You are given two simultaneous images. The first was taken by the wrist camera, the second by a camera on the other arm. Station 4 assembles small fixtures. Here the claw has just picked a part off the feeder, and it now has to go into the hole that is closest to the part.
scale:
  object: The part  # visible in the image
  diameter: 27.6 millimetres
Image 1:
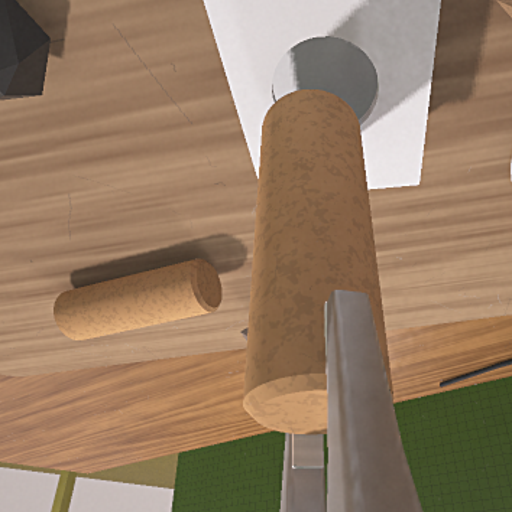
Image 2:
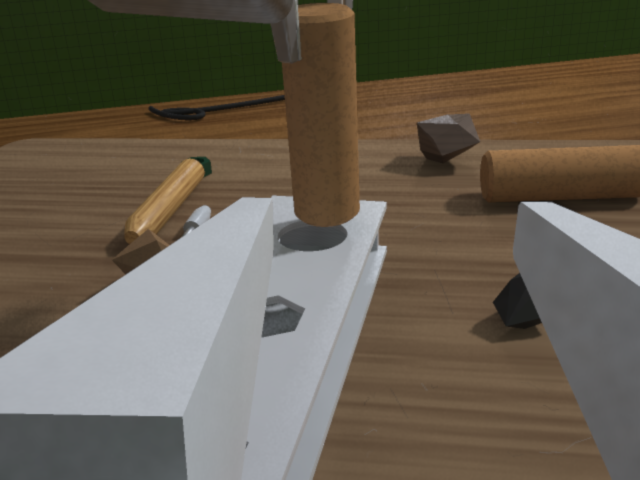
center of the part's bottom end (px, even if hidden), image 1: (311, 132)
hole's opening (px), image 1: (325, 92)
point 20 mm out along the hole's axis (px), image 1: (328, 140)
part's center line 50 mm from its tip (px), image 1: (315, 272)
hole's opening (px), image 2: (312, 234)
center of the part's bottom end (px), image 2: (327, 213)
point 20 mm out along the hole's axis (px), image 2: (309, 190)
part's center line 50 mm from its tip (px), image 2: (320, 97)
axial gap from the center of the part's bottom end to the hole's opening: 0.0068 m
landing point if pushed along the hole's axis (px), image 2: (327, 227)
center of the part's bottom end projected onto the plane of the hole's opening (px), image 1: (311, 117)
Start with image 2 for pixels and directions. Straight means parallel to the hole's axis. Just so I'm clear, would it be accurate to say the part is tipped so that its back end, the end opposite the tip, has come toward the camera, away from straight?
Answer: Yes
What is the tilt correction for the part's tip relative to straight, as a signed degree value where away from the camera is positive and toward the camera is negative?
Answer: -2.0°
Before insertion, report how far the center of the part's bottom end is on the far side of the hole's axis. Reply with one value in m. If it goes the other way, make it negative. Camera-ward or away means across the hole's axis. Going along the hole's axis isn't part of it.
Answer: +0.0055
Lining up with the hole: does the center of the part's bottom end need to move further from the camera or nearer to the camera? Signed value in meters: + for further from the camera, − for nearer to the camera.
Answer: -0.0055
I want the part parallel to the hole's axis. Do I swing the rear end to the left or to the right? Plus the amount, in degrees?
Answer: right, 0.4 deg
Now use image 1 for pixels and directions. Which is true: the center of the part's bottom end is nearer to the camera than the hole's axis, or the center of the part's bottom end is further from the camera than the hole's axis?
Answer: further
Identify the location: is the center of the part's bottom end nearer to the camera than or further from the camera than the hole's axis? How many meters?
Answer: further, 0.0074 m
